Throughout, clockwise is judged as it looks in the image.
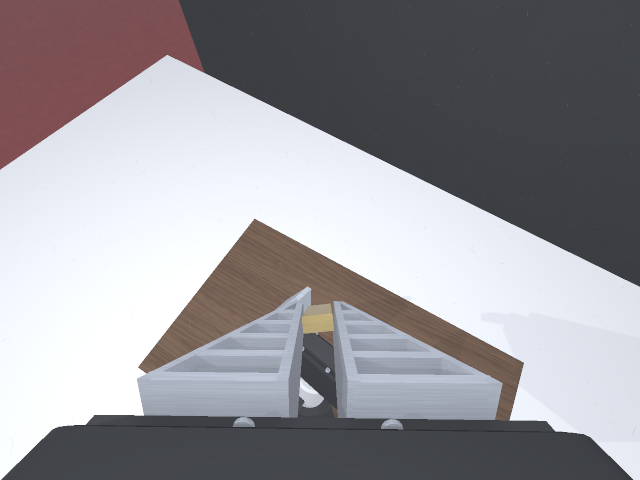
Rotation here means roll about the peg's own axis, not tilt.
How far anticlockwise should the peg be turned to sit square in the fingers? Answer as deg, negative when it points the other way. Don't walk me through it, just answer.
-6.4
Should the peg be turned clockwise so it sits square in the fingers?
yes
